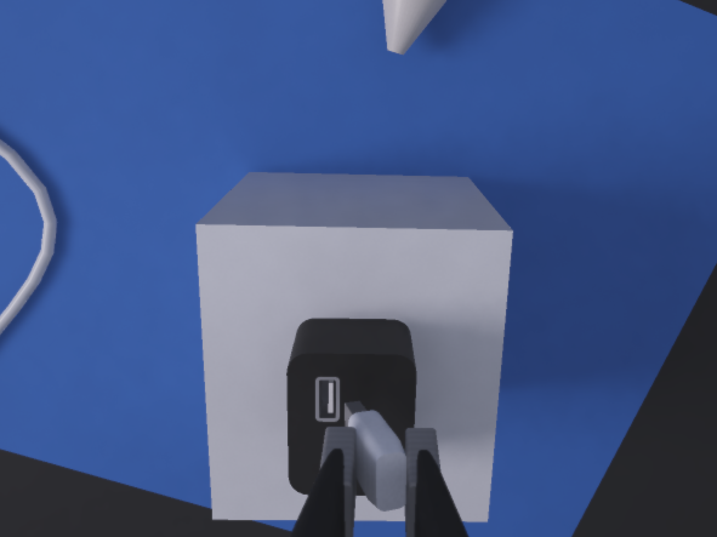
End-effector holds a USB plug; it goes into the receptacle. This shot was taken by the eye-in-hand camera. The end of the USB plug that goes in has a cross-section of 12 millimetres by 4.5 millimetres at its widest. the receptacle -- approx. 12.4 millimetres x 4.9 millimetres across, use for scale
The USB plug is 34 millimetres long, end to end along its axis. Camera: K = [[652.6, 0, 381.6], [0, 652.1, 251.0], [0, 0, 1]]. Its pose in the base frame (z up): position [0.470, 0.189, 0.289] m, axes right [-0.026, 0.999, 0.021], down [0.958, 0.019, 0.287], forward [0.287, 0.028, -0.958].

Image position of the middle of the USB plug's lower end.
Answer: [352, 422]
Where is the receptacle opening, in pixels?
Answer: [327, 399]
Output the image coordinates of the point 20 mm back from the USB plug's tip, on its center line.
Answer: [373, 454]
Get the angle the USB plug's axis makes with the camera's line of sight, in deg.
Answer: 28
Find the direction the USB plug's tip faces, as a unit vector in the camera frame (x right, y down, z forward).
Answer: [-0.30, -0.15, 0.94]
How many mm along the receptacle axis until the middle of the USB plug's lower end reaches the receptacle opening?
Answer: 9 mm
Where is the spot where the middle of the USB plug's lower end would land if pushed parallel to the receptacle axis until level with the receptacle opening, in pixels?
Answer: [353, 404]
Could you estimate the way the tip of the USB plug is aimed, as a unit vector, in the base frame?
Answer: [0.13, -0.28, -0.95]
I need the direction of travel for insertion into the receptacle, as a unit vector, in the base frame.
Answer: [0.00, 0.00, -1.00]
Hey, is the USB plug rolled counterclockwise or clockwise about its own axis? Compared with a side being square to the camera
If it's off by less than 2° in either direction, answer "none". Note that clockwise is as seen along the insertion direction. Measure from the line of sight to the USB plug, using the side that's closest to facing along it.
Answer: Clockwise
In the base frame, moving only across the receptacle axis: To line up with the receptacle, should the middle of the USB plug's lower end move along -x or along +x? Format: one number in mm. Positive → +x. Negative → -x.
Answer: -2
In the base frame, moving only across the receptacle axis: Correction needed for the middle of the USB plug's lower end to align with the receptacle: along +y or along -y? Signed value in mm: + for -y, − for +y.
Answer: +7
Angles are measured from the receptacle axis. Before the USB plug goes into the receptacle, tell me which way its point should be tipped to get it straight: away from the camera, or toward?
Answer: Toward
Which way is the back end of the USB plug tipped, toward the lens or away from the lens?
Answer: Toward the lens
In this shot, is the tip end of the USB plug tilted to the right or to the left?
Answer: It's tilted to the left.
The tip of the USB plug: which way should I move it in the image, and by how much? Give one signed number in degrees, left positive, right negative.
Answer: -16°
